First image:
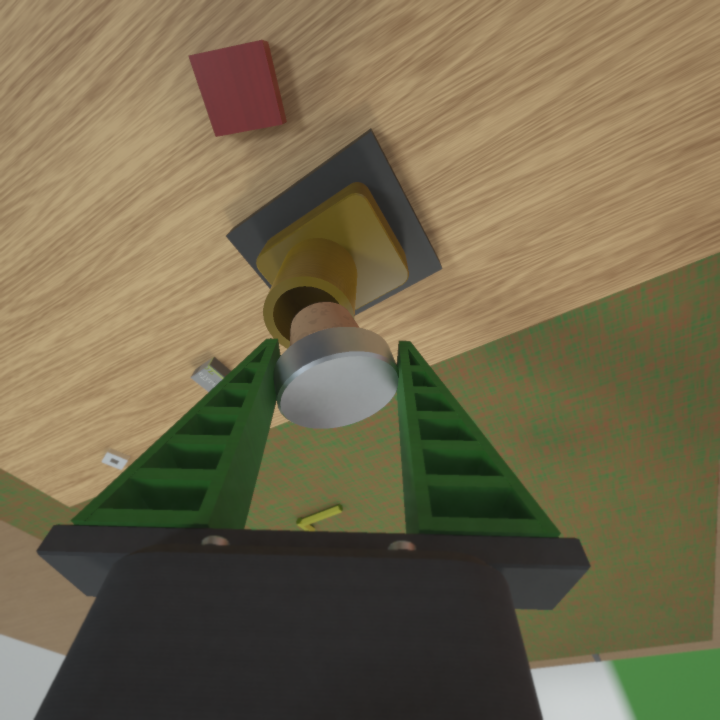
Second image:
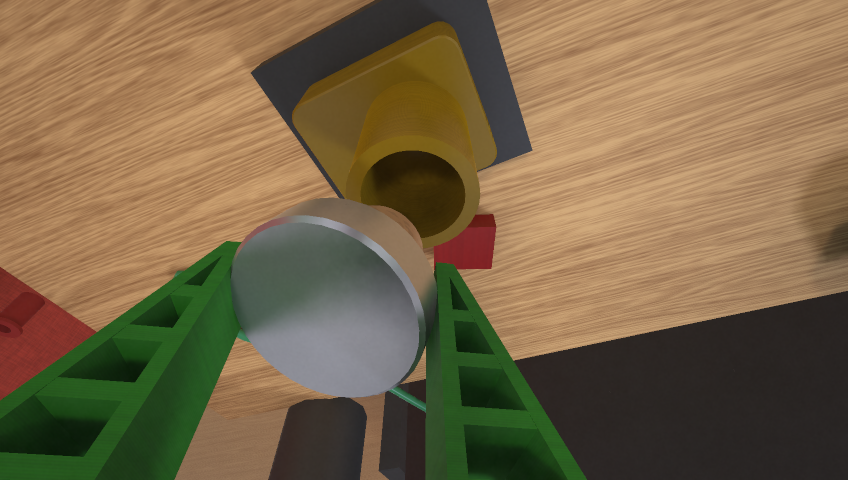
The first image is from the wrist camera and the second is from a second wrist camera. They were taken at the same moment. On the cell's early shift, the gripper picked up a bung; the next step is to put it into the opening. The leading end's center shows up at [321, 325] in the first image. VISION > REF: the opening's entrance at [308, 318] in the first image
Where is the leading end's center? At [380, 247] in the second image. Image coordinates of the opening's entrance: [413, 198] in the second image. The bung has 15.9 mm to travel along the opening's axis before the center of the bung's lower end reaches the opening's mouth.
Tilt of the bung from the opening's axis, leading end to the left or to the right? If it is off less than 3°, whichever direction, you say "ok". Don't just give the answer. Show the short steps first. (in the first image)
Leading end at [321, 325]
30 mm back along its center line: [338, 387]
If it were straight, that would be at [312, 374]
The difference has a component of 29.4 px to the right
At about 3.01 px/mm, that's 29.4 / 3.01 = 9.8 mm
Its rear end leans asin(9.8 / 30) = 19° that way, so its leading end points to the left
Answer: left
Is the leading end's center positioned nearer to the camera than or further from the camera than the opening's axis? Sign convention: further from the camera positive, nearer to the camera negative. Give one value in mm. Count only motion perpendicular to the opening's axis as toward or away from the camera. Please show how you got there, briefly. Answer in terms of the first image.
The first image: leading end at [321, 325], opening at [308, 318]
The second image: leading end at [380, 247], opening at [413, 198]
Let g be the gap along the axis, d the offset away from the first image's camera, and s the offset to the right in the first image
s ≈ 5.8 mm
In the first image it looks 1.3 mm out along the axis: 0.53 g + 0.85 d - 0.03 s = 1.3
In the second image it looks 13.7 mm out along the axis: 0.55 g - 0.79 d - 0.28 s = 13.7
Solving: g = 16.0 mm, d = -8.2 mm
Answer: -8.2
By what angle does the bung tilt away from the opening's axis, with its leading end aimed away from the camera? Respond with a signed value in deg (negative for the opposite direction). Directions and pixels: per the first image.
-9
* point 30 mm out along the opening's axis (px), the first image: [297, 360]
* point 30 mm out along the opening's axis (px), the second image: [409, 268]
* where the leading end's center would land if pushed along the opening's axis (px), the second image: [385, 213]
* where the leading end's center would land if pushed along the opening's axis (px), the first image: [325, 305]
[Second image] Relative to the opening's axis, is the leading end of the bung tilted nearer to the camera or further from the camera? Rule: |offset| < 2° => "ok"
further
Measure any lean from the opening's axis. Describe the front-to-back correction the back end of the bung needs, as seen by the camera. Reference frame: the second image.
Leaning away from the camera
